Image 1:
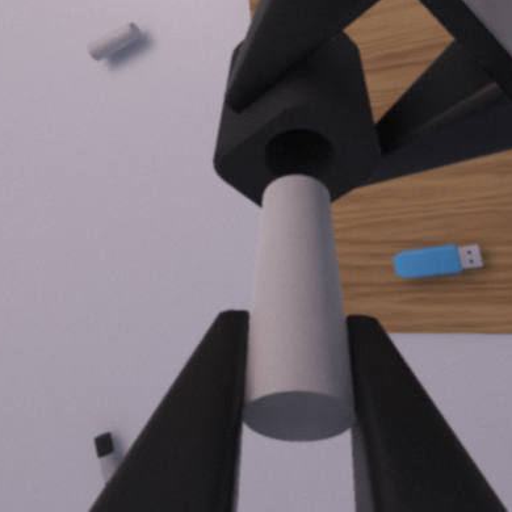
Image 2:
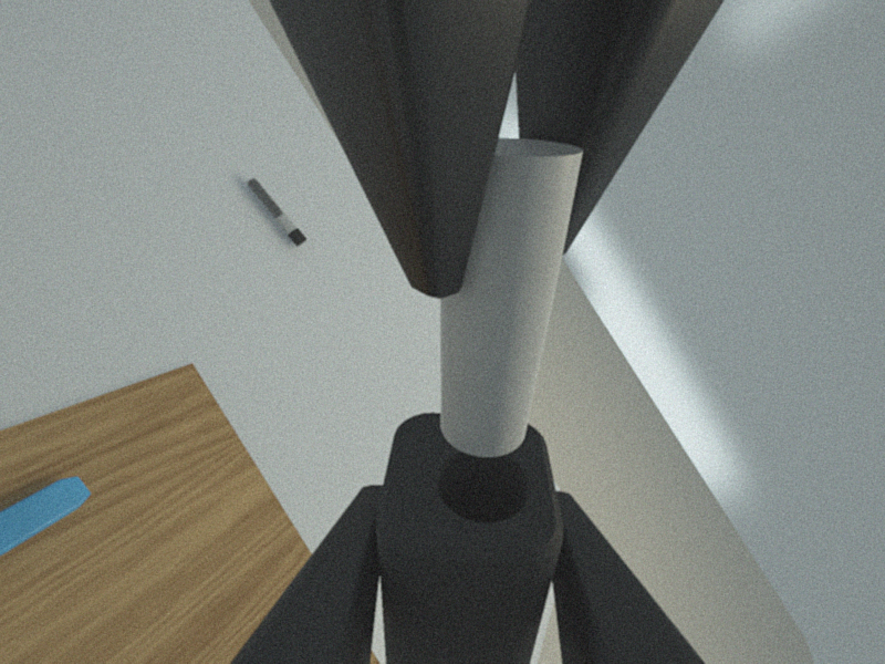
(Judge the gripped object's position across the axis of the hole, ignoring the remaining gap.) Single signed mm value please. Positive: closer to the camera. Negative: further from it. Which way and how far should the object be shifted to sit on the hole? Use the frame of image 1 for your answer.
1.6

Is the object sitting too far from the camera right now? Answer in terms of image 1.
Yes

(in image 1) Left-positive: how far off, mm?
0.7 mm

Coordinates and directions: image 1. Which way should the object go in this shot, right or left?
It should go right.
